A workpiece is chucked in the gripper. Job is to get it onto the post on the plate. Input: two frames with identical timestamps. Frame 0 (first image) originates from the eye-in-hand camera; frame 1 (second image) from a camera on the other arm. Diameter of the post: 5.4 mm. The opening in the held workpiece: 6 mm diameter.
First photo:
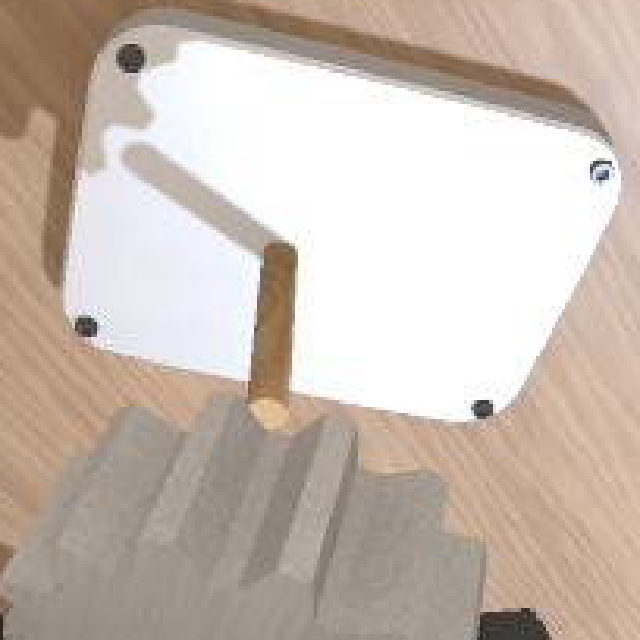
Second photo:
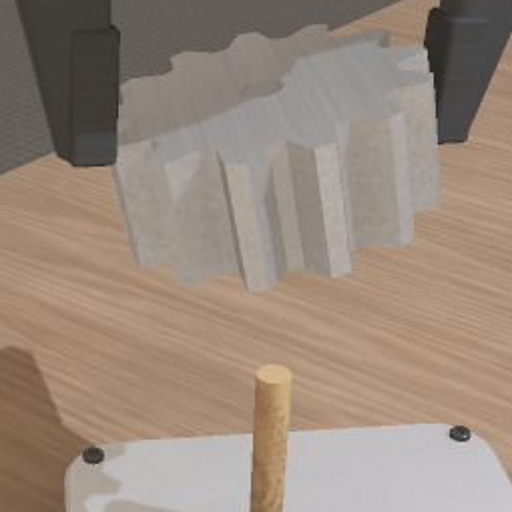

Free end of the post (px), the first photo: [266, 414]
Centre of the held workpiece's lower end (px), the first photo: [268, 552]
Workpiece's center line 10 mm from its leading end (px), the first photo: [242, 630]
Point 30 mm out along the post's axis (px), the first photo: [248, 619]
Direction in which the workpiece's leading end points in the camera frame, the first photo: [0.26, -0.46, 0.85]
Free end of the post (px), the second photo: [274, 374]
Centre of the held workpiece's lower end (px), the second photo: [280, 208]
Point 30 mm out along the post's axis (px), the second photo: [285, 186]
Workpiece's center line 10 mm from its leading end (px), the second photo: [270, 142]
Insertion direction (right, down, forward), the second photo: [-0.01, 0.80, 0.60]
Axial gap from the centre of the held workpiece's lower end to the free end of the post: 25 mm
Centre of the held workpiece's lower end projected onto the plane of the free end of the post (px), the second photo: [272, 356]
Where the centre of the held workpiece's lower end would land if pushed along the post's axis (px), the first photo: [280, 387]
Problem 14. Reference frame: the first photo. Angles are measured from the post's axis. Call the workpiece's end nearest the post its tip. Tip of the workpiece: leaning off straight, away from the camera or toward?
Away
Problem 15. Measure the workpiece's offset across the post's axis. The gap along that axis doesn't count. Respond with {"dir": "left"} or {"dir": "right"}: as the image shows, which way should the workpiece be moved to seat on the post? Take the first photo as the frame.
{"dir": "left"}
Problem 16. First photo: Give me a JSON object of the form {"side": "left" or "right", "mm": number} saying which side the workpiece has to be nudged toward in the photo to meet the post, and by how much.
{"side": "left", "mm": 1}
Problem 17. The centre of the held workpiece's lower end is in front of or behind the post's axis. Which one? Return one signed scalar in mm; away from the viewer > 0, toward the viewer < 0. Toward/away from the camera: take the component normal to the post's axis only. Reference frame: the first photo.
-5
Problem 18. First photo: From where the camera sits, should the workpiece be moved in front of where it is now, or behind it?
behind
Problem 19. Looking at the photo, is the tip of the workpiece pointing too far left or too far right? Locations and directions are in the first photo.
It's pointing too far right.
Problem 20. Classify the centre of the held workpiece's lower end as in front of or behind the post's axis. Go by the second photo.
Behind
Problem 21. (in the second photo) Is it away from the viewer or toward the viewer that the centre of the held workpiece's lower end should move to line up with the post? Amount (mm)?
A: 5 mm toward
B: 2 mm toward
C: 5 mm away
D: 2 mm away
A
